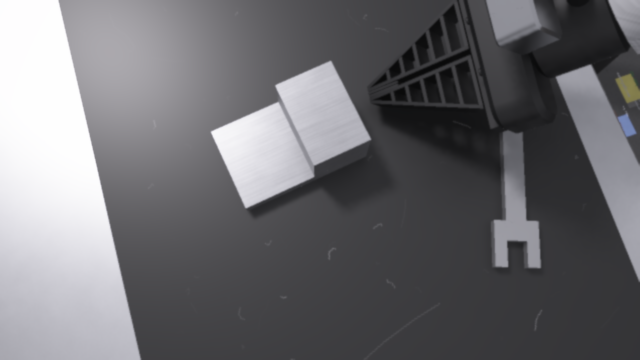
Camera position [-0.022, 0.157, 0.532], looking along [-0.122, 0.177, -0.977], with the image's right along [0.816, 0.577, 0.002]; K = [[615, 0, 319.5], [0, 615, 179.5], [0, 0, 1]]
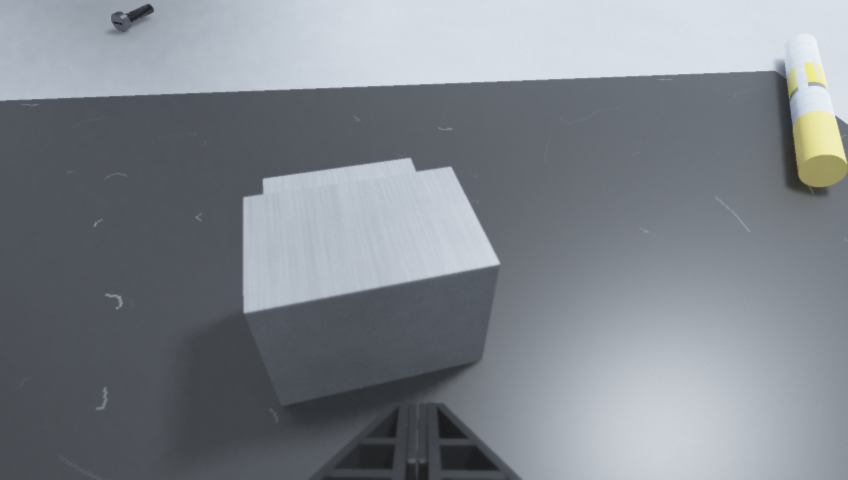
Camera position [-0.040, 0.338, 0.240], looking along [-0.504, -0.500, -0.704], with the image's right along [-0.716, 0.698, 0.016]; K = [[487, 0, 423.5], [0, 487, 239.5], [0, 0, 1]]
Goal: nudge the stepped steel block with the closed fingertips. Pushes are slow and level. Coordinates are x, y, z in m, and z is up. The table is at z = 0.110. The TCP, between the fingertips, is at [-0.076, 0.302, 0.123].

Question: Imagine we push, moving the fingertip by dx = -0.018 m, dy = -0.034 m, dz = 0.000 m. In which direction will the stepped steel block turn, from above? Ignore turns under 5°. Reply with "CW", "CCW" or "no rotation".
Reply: no rotation
